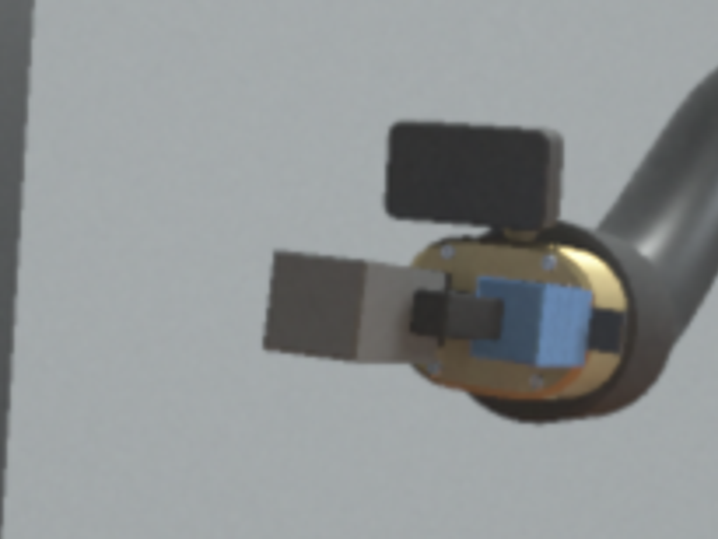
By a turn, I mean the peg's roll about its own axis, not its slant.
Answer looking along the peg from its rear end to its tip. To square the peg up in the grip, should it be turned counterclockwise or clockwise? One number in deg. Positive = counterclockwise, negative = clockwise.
0
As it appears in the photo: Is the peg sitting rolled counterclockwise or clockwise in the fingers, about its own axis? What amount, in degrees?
0°
